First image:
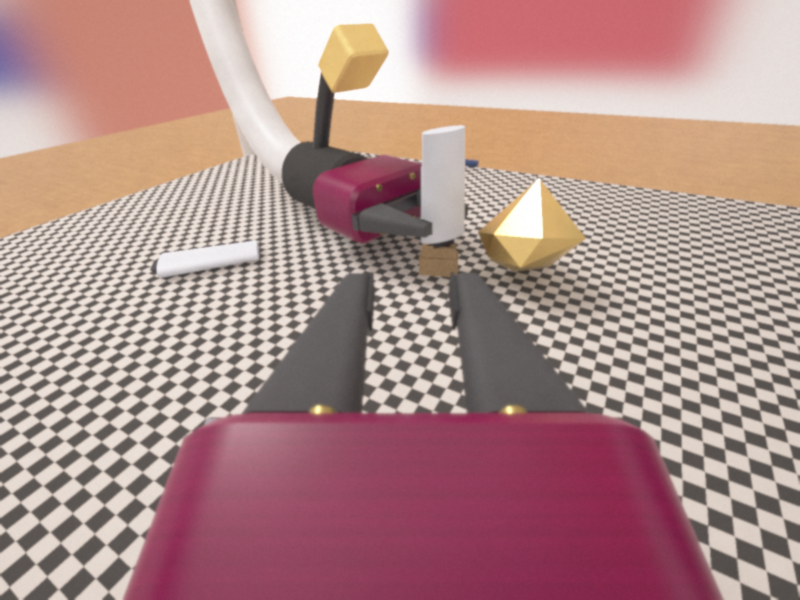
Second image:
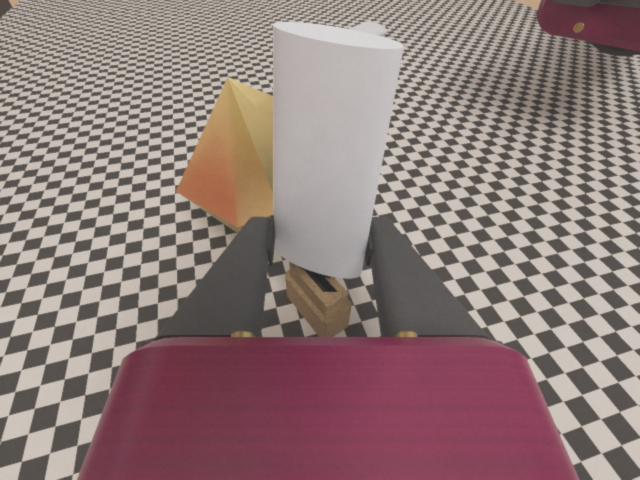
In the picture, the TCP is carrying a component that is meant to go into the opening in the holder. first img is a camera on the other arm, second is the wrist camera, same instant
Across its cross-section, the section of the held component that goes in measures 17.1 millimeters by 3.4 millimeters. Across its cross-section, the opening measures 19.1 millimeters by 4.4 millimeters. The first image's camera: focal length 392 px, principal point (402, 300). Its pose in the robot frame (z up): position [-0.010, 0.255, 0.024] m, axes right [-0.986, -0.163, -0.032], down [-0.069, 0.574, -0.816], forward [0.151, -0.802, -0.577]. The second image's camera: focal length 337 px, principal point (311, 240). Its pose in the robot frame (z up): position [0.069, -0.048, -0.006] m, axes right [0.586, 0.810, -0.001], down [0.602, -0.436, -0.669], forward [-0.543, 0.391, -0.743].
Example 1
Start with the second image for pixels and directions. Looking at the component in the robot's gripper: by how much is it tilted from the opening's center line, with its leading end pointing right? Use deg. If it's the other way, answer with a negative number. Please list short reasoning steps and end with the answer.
Leading end at (315, 270)
50 mm back along its center line: (325, 157)
If it were straight, that would be at (316, 158)
The difference has a component of 8.3 px right
At about 3.69 px/mm, that's 8.3 / 3.69 = 2.2 mm
Its top leans asin(2.2 / 50) = 3° that way, so its leading end points left
So: -3
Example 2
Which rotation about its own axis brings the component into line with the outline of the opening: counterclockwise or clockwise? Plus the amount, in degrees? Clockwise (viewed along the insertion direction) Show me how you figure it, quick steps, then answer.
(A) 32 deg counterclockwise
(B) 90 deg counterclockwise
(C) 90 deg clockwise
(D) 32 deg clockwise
Across its leading end, its midline runs from (296, 263) to (334, 276)
Matched to the opening, that would run from (303, 257) to (327, 283)
So it's rolled about 32° counterclockwise
So: D
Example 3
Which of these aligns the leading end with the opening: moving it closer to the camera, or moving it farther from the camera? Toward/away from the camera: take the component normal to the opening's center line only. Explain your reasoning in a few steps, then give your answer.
The second image: leading end at (315, 270), opening at (317, 277)
The first image: leading end at (443, 245), opening at (439, 245)
Let g be the gap along the axis, d the offset away from the second image's camera, and s the offset to the right in the second image
s ≈ -0.9 mm
In the second image it looks 2.7 mm out along the axis: 0.58 g + 0.81 d = 2.7
In the first image it looks -0.2 mm out along the axis: 0.89 g - 0.31 d - 0.34 s = -0.2
Solving: g = 0.5 mm, d = 3.0 mm
So: Closer
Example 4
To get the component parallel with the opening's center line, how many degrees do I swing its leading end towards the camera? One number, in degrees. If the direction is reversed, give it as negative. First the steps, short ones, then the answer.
Leading end at (315, 270)
50 mm back along its center line: (325, 157)
If it were straight, that would be at (316, 158)
The difference has a component of 1.1 px farther from the camera
At about 2.14 px/mm, that's 1.1 / 2.14 = 0.5 mm
Its top leans asin(0.5 / 50) = 1° that way, so its leading end points closer to the camera
So: -1
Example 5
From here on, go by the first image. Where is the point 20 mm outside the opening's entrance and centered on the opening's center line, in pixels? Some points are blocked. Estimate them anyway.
(439, 219)
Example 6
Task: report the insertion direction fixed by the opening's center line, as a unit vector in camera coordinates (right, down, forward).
[0.03, 0.82, 0.58]
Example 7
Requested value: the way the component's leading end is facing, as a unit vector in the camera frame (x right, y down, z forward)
[0.06, 0.79, 0.61]
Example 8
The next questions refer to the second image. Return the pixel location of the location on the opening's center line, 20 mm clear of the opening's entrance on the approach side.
(318, 241)
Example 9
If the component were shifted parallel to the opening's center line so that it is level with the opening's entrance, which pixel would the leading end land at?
(315, 270)
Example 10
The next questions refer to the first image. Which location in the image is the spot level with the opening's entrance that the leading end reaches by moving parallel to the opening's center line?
(443, 246)
